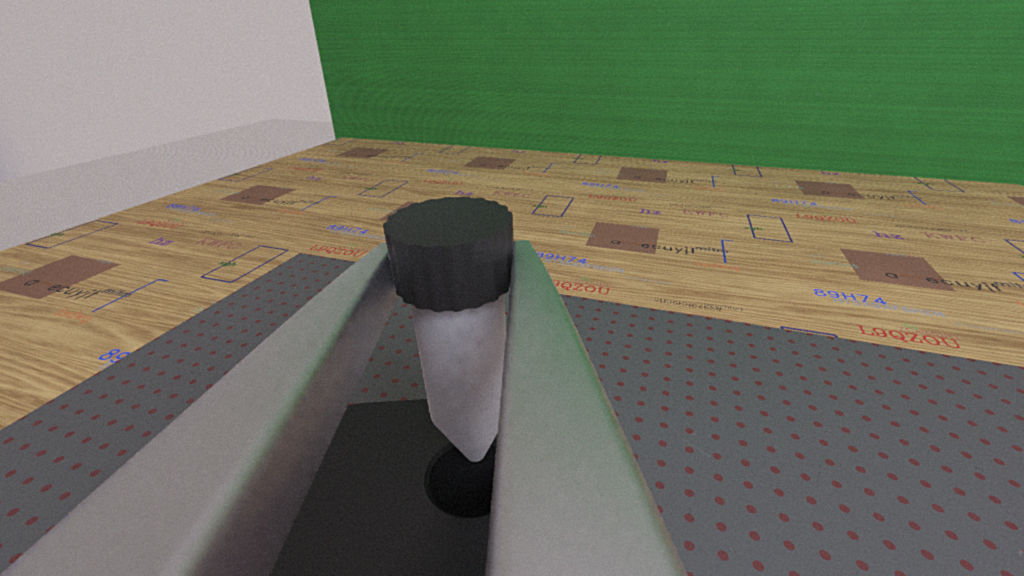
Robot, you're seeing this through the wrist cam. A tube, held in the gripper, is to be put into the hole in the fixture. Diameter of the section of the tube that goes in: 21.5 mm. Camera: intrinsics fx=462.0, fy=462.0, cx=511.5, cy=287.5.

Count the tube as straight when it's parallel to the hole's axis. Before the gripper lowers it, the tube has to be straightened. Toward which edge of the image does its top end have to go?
Right
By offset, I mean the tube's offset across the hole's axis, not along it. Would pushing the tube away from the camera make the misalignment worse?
Yes
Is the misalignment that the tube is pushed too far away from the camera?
Yes
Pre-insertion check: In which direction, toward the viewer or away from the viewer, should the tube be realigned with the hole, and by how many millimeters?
Toward the viewer, 7 mm
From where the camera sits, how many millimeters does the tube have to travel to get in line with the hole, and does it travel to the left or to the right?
1 mm, to the left
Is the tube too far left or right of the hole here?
right
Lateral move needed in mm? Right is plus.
-1 mm
